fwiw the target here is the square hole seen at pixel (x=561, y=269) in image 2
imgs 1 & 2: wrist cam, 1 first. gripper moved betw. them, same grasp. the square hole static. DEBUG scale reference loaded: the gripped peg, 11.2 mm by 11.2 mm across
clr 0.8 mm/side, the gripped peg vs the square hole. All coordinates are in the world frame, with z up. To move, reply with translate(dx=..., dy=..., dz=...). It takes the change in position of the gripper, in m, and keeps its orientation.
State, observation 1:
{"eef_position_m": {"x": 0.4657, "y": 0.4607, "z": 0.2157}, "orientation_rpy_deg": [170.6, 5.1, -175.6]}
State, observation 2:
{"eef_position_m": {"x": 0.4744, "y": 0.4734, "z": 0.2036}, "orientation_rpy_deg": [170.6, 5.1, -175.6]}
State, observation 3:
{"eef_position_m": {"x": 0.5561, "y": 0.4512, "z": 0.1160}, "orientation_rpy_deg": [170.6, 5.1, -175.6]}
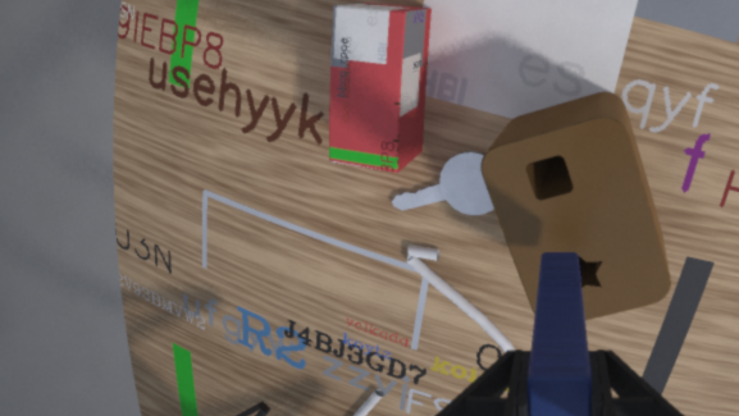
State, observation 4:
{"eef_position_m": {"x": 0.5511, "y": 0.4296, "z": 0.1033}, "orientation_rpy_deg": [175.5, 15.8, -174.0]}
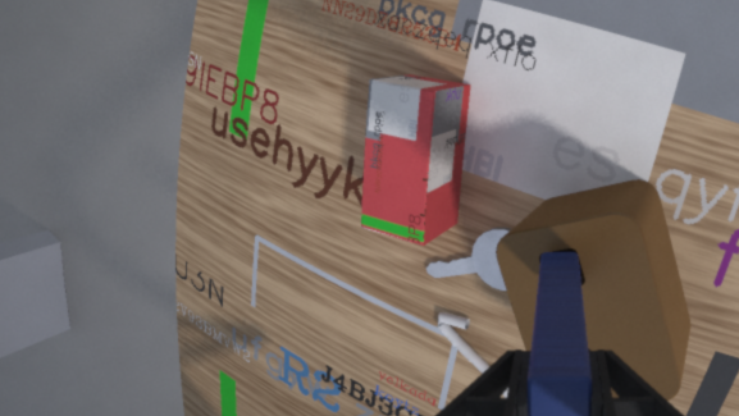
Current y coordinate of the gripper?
0.4296 m
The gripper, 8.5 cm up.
translate(dx=0.0000, dy=0.0000, dz=0.0850)
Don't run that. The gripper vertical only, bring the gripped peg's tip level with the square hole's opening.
translate(dx=0.0000, dy=0.0000, dz=-0.0018)
